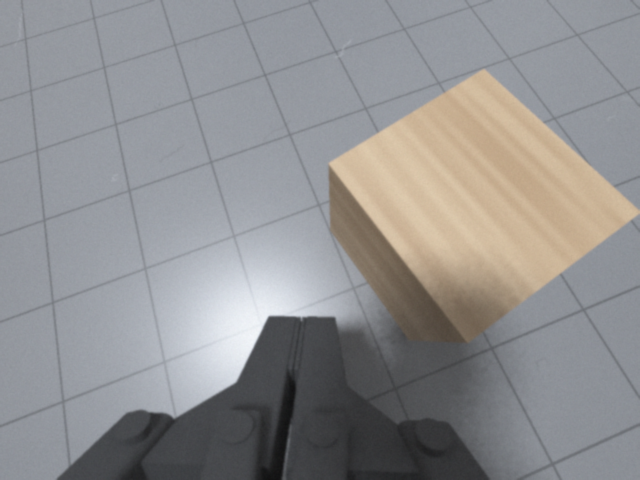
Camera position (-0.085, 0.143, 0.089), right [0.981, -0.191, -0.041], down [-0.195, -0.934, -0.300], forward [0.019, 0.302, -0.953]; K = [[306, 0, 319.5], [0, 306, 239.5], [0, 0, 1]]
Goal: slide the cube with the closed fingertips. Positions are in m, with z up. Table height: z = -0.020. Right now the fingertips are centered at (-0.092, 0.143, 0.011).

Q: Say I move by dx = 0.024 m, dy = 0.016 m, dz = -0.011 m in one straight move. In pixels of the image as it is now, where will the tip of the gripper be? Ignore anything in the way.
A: (377, 264)

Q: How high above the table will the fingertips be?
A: 0.020 m

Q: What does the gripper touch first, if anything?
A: The cube
